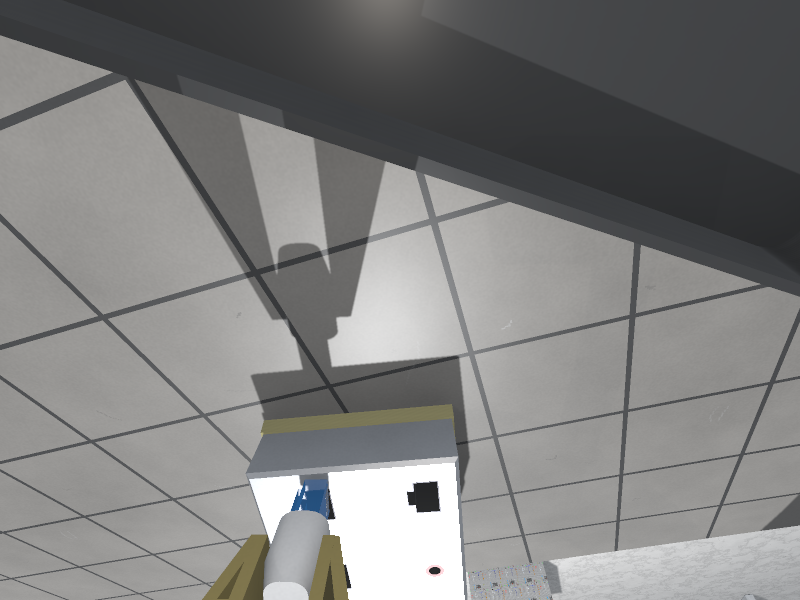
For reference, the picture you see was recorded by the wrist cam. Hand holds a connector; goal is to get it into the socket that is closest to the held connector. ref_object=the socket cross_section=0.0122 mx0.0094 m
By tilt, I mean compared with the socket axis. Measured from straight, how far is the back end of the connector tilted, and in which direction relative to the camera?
6°, toward the camera
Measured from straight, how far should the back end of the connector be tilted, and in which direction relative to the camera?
6°, away from the camera
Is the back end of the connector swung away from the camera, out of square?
No
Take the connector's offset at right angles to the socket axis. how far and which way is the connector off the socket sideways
1.5 mm left
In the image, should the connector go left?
No
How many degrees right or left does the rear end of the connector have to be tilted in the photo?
2° right.
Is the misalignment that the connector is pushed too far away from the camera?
No
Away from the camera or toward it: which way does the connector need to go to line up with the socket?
away
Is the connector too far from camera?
No
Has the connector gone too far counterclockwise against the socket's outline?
No
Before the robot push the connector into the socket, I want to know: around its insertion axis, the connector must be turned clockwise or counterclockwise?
Counterclockwise
